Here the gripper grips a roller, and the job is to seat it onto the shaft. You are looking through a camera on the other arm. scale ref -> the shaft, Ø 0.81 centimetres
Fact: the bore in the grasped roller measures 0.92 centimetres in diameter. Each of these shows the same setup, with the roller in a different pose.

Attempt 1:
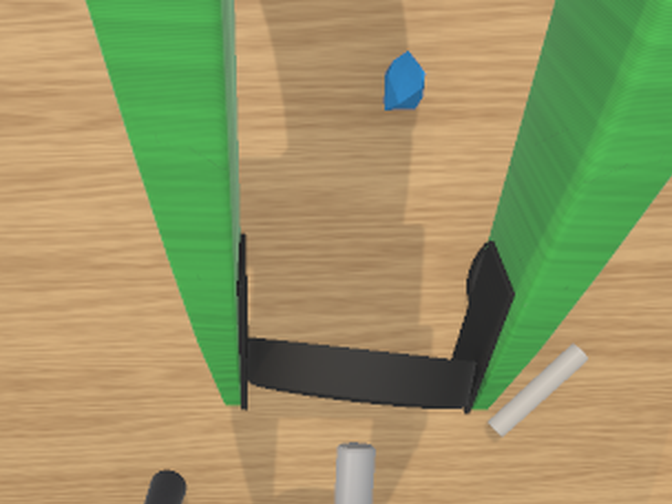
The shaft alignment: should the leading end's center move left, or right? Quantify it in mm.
right, 0.9 mm
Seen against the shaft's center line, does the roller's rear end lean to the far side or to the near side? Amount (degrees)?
far side, 2.8°
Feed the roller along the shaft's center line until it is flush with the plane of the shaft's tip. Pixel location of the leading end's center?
[352, 441]

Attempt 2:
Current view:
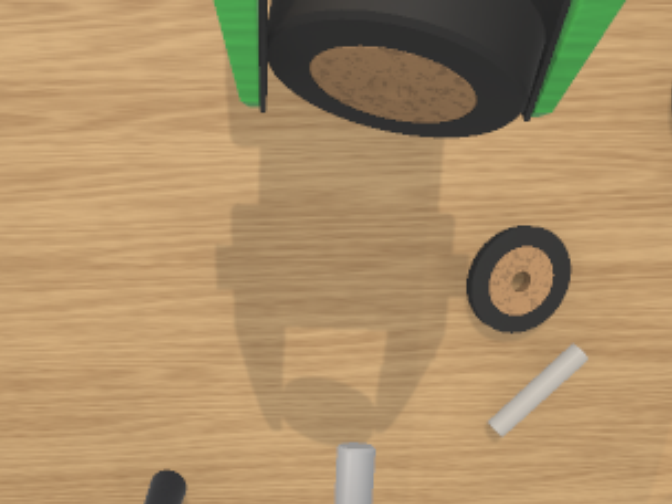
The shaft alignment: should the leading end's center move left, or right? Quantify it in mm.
left, 2.6 mm
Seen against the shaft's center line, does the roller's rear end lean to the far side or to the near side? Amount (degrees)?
far side, 1.9°
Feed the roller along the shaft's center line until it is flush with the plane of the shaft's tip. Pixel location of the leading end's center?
[369, 445]

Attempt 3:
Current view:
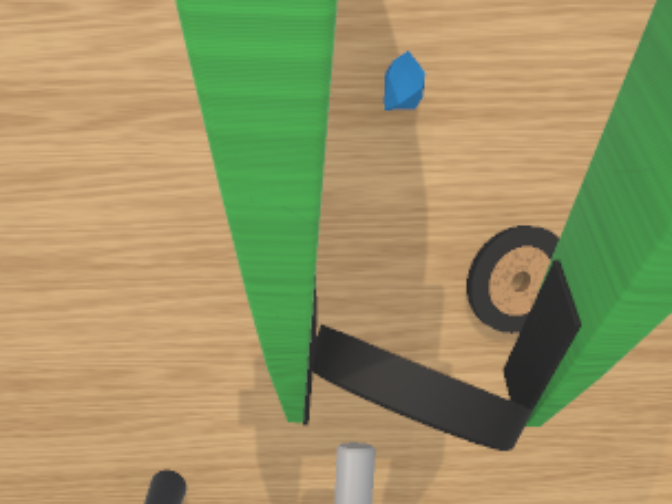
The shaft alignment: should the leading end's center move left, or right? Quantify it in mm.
left, 10.1 mm
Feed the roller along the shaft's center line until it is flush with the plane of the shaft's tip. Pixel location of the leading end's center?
[404, 443]
